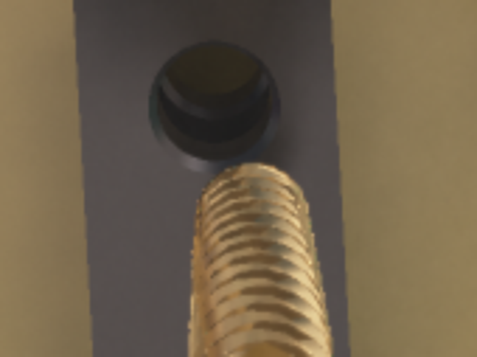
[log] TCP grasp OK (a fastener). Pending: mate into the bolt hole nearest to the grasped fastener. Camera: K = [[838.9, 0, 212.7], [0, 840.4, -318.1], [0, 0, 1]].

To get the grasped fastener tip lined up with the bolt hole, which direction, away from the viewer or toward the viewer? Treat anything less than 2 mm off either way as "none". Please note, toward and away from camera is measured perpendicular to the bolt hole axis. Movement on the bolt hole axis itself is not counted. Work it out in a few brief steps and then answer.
Tip at (251, 216), bolt hole at (214, 107)
Gap along the axis ≈ 9.1 mm
Pushed straight in, it lands at (248, 177)
Its miss has a component of 71.5 px away from the viewer
Scale that way ≈ 6.74 px/mm
Offset = 71.5 / 6.74 = 10.6 mm
=> Toward
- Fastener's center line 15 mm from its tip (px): (257, 296)
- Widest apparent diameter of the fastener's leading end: 105 px
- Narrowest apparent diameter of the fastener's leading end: 104 px
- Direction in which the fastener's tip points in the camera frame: [0.00, 0.00, 1.00]
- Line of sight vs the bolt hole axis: 27 degrees
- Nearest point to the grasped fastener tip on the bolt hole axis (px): (214, 140)
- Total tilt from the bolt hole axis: 0 degrees
